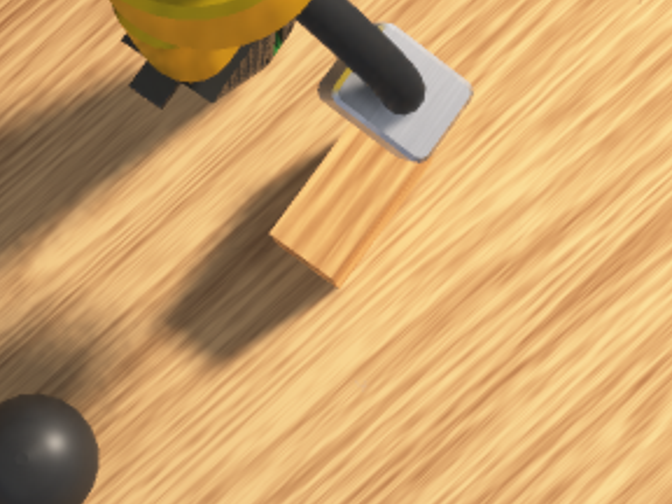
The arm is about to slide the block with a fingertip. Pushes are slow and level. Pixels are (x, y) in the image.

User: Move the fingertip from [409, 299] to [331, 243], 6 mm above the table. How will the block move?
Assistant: It slides, and turns clockwise by about 15° (seen from above).
